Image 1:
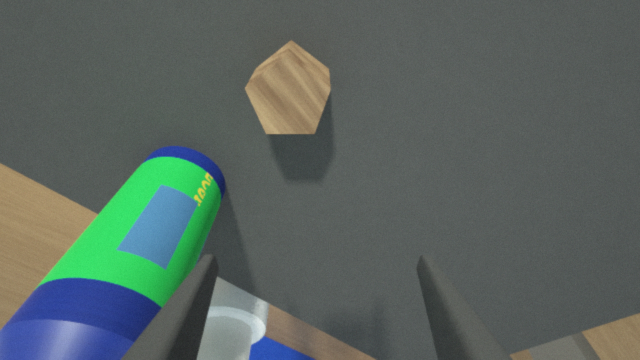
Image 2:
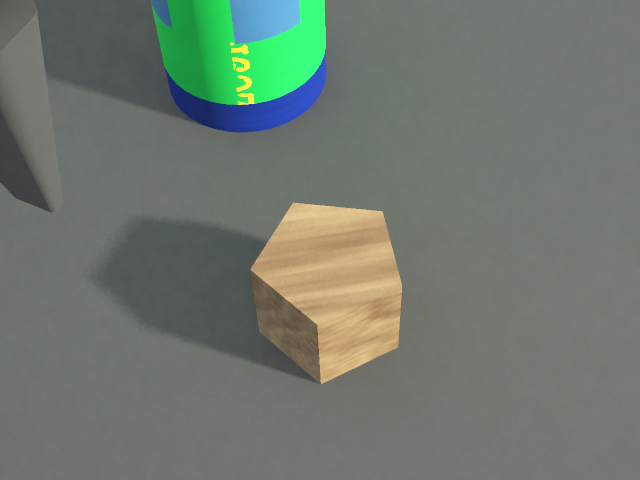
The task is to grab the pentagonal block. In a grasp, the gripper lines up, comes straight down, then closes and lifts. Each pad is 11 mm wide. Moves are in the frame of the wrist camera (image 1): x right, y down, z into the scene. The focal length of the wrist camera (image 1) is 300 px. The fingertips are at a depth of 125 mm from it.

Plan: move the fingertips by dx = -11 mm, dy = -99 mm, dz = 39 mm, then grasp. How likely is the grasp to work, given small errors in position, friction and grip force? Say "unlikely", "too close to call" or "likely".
too close to call

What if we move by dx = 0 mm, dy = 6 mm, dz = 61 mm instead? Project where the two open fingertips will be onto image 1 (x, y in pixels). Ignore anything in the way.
[250, 244] and [385, 244]

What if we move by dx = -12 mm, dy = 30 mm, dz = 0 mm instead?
[188, 332] and [389, 332]

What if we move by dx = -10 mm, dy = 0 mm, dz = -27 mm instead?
[159, 284] and [416, 284]

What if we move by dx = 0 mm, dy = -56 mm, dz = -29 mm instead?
[186, 110] and [447, 112]

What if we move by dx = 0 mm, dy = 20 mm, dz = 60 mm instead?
[250, 267] and [386, 267]

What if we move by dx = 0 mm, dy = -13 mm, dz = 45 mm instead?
[244, 217] and [392, 218]

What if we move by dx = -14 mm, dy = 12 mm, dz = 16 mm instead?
[198, 276] and [376, 277]
